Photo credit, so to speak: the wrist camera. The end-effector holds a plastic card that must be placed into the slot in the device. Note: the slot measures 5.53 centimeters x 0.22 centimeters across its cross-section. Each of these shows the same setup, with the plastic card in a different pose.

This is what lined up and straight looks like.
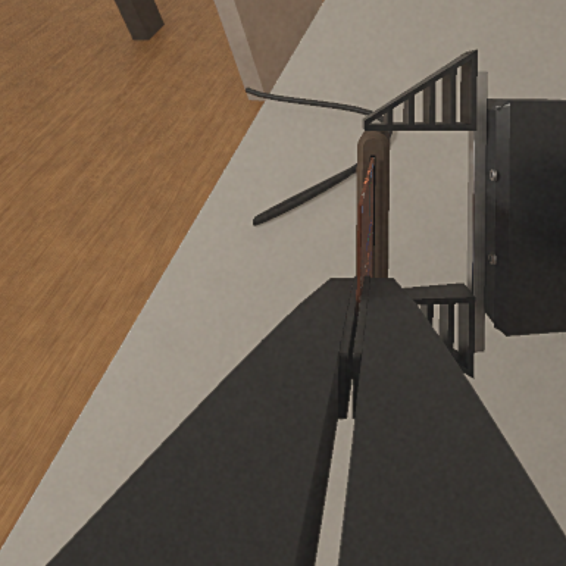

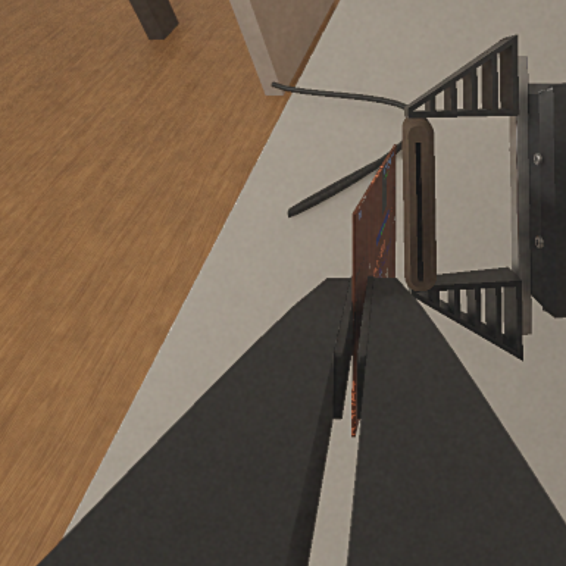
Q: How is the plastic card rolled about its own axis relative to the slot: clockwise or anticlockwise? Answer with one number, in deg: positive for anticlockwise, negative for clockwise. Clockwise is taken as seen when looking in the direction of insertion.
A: -2
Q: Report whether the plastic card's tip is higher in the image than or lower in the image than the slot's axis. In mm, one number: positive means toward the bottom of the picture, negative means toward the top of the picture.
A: -0.9
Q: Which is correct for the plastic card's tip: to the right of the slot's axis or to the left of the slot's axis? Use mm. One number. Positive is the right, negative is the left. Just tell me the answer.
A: -9.7
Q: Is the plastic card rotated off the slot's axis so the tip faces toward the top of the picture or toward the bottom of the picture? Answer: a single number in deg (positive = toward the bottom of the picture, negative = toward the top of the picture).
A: -4
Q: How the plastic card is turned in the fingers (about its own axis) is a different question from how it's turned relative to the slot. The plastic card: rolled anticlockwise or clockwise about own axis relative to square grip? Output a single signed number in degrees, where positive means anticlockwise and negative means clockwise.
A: 0
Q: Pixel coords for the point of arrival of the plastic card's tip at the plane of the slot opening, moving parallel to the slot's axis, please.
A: (395, 209)

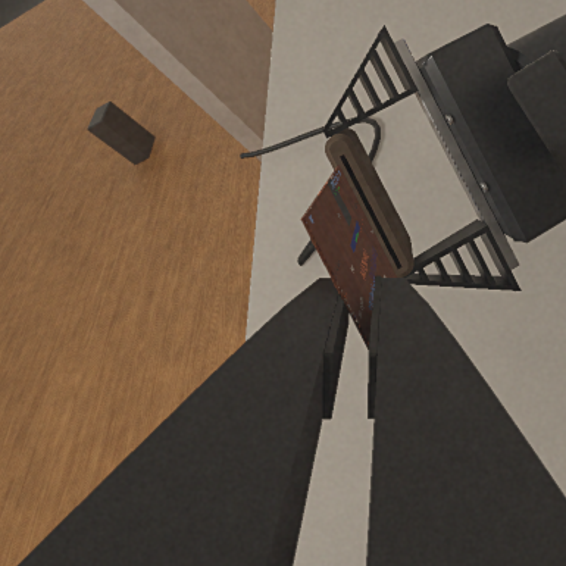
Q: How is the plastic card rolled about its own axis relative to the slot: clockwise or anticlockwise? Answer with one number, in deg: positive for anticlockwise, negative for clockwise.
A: 0
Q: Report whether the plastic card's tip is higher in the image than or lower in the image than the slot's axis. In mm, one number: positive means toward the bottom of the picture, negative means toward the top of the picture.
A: 0.3
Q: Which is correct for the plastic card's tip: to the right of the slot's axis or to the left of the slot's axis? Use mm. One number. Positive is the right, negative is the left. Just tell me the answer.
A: 0.5
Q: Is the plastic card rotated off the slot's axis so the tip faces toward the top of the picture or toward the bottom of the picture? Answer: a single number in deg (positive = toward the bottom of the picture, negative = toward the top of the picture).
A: 0
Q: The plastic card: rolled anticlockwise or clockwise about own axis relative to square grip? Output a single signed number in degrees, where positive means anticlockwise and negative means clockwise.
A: 28
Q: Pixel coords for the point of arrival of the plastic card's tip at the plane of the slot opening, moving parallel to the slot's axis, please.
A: (372, 212)

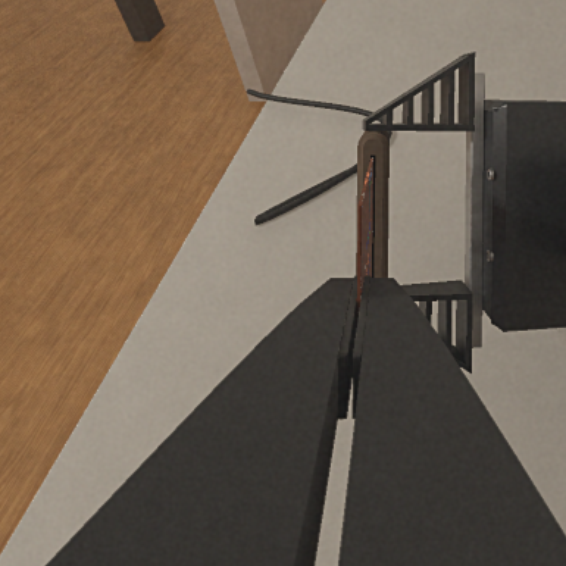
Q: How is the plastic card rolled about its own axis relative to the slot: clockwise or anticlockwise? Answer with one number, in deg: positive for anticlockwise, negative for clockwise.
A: 0
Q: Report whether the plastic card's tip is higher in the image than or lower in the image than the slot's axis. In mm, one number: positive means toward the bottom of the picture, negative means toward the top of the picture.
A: -0.4
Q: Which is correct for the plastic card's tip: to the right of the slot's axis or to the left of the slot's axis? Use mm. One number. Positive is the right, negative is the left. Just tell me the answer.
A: 0.0
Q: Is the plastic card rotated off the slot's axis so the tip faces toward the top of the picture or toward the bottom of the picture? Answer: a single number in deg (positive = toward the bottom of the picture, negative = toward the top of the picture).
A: 0
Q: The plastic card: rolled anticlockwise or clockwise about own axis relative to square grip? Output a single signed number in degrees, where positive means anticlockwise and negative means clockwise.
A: 0
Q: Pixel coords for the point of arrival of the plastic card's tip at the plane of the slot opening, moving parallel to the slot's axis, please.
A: (371, 222)
